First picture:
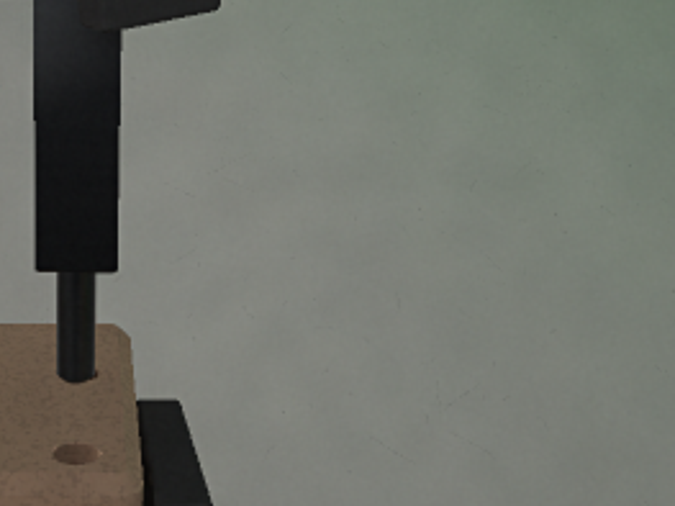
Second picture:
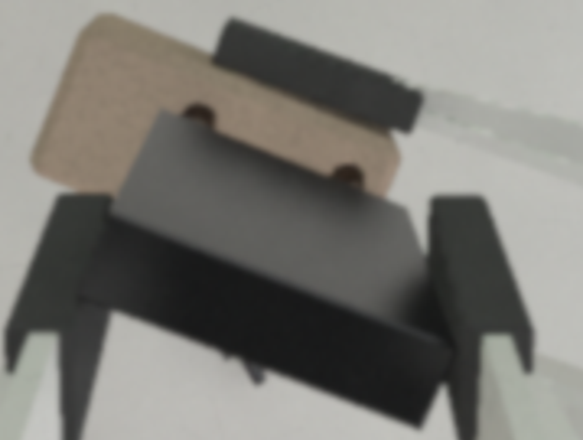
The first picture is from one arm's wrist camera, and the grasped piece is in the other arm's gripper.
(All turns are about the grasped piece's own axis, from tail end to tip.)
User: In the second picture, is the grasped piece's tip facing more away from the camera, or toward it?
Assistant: Away
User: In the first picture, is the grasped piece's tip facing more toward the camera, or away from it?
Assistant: Away
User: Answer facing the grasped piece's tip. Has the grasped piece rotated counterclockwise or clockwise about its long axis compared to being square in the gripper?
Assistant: Counterclockwise
